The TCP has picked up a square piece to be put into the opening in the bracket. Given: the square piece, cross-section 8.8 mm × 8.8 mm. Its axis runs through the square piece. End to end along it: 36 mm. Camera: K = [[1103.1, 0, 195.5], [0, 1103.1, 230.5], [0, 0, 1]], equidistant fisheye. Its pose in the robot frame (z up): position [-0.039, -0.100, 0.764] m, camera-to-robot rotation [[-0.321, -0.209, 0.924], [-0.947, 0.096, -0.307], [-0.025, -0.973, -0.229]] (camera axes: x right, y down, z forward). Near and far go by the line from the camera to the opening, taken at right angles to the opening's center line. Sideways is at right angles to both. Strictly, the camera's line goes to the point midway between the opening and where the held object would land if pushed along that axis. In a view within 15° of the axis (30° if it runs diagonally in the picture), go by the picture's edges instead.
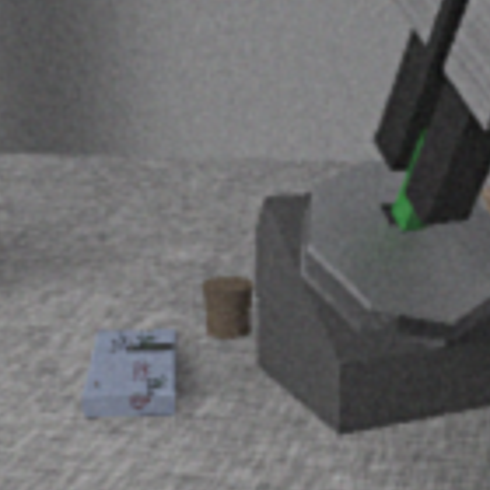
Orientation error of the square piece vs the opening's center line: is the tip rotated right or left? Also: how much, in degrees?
Hard to tell from this view: somewhere between 6 degrees left and 32 degrees right. A closer look or another angle would help.
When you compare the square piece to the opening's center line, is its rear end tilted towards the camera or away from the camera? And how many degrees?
Hard to tell from this view: somewhere between 16 degrees towards and 23 degrees away. I'd look again from closer, or from another side.
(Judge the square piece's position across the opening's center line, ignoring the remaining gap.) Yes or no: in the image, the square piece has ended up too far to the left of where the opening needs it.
No
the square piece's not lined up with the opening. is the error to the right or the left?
to the right
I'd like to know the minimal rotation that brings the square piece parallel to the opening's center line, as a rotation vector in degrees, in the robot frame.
[0, 0, 0]
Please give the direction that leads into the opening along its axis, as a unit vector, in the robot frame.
[0.56, 0.00, -0.83]
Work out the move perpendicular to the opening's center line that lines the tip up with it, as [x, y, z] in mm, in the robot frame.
[3.0, 2.1, 2.0]
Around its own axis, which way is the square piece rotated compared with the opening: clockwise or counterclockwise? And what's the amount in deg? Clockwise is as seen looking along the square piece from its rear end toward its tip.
Hard to tell from this view: probably between 27 degrees clockwise and 17 degrees counterclockwise. A closer look or another angle would help.
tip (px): (409,221)
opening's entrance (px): (398,213)
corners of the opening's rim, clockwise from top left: (380,204), (405,202), (417,223), (391,225)
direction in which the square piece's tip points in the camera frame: [-0.16, 0.69, 0.71]
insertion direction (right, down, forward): [-0.16, 0.69, 0.71]
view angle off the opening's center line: 49 degrees
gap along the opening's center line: 0.1 mm
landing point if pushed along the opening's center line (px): (408,221)
